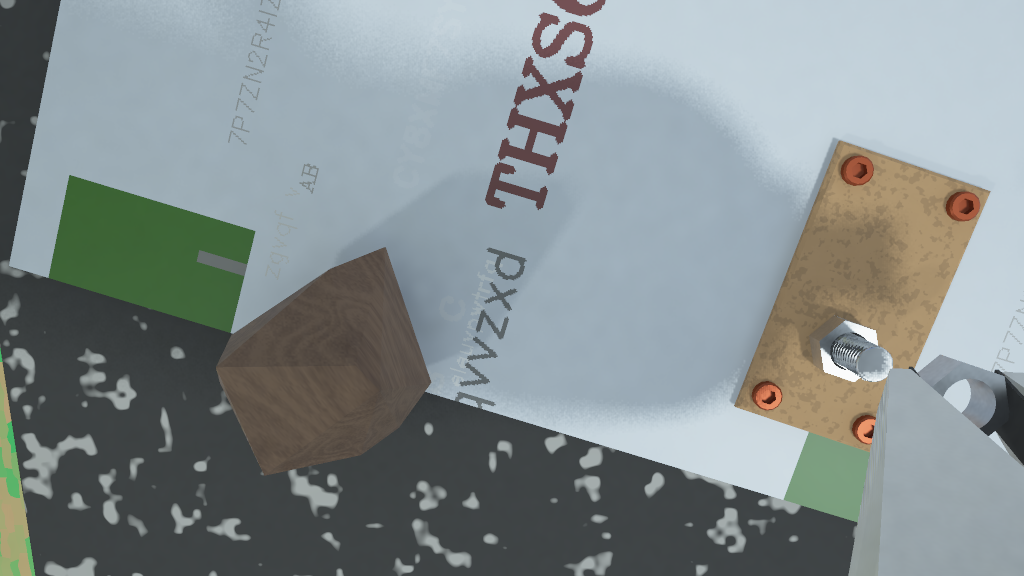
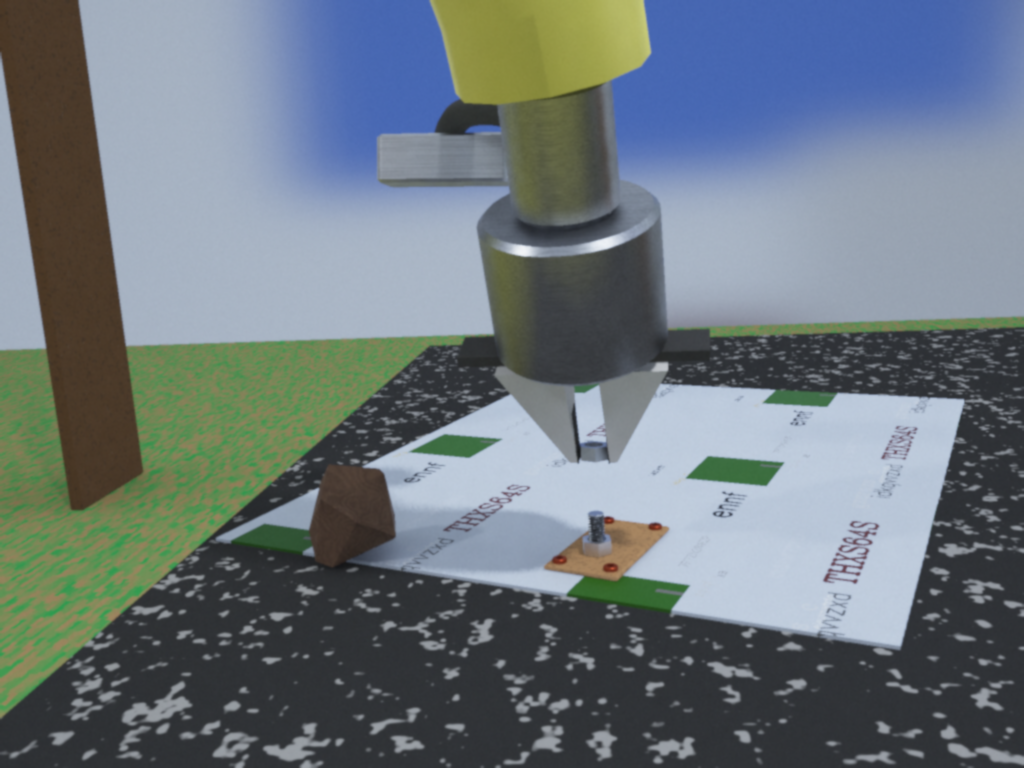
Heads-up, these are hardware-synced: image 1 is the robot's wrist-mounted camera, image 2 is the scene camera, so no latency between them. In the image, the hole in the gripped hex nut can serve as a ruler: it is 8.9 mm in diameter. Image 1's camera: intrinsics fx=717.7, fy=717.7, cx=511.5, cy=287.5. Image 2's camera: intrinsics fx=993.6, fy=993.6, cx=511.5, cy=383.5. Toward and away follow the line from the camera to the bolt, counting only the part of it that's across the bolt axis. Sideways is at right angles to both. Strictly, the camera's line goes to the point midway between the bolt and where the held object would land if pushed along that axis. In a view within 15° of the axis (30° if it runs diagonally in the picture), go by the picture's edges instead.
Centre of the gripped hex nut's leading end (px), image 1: (945, 394)
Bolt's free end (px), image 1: (875, 364)
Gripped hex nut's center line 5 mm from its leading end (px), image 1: (962, 402)
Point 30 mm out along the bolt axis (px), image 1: (955, 407)
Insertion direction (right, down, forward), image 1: [0.04, -0.14, 0.99]
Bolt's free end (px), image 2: (595, 513)
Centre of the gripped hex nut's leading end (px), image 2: (594, 458)
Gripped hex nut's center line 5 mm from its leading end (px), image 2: (593, 448)
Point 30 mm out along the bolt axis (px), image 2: (593, 451)
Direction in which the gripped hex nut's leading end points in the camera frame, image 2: [0.03, 0.98, 0.18]
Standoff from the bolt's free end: 26.4 mm
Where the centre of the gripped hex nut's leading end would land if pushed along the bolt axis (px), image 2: (596, 512)
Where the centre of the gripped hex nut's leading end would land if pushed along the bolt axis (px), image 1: (875, 359)
